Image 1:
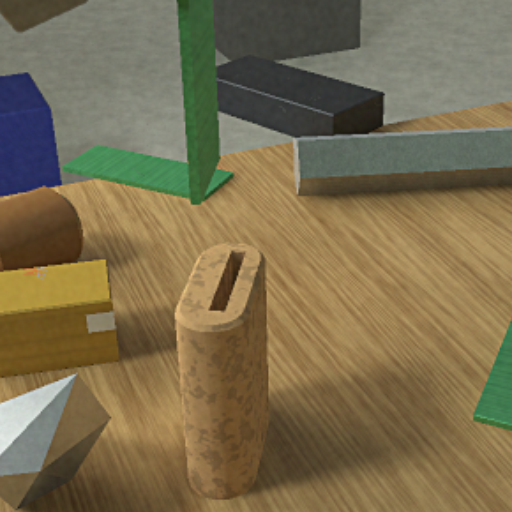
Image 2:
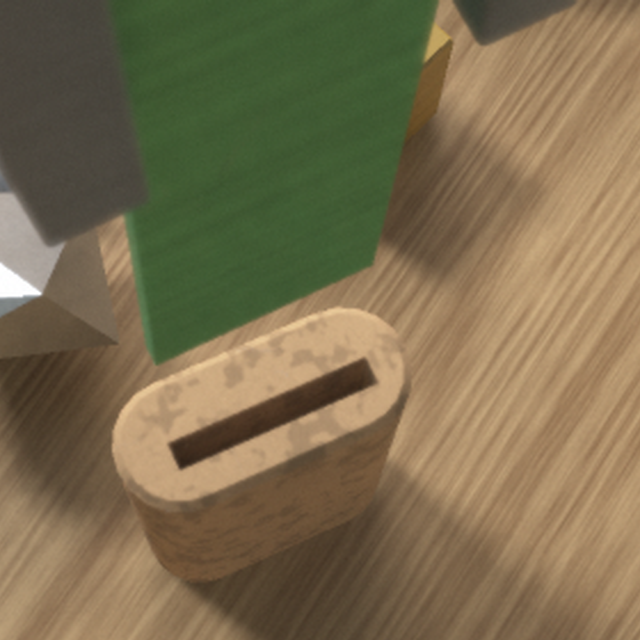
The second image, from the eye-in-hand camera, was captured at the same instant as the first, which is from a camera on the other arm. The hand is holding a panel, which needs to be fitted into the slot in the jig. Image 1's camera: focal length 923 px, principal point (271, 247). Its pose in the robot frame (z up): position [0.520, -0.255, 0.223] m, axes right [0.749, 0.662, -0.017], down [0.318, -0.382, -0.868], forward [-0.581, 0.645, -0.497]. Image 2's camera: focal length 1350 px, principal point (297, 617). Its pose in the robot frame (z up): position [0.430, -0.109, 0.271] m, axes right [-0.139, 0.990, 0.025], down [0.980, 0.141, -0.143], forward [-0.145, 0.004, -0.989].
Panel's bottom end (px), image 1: (206, 180)
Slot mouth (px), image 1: (228, 279)
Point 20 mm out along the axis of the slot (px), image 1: (224, 209)
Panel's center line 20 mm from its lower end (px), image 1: (201, 100)
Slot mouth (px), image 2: (273, 413)
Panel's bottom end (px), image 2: (260, 306)
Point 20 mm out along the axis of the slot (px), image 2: (274, 363)
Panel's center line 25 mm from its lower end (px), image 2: (266, 202)
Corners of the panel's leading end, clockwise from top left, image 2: (146, 348), (362, 247), (372, 266), (155, 367)
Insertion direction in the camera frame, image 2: [-0.02, 0.14, 0.99]
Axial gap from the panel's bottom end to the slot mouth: 27 mm
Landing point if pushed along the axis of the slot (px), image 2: (260, 384)
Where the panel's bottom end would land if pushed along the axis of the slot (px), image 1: (211, 278)
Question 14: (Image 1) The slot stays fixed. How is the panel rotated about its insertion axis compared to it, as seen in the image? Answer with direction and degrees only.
counterclockwise 2 degrees
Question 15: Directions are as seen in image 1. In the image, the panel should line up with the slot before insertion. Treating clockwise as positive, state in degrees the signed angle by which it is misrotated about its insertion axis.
-2°
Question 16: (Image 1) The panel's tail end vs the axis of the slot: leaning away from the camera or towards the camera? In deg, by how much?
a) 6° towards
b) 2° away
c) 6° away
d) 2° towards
b
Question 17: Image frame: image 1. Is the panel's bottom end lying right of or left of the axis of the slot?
Left
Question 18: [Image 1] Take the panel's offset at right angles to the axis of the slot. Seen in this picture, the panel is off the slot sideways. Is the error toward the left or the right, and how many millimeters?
Toward the left, 4 mm
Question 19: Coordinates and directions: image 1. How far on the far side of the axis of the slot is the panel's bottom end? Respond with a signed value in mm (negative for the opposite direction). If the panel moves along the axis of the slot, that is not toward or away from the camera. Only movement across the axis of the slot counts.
1
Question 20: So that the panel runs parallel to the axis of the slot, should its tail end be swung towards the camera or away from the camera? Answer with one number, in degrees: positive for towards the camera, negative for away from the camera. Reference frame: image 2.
1
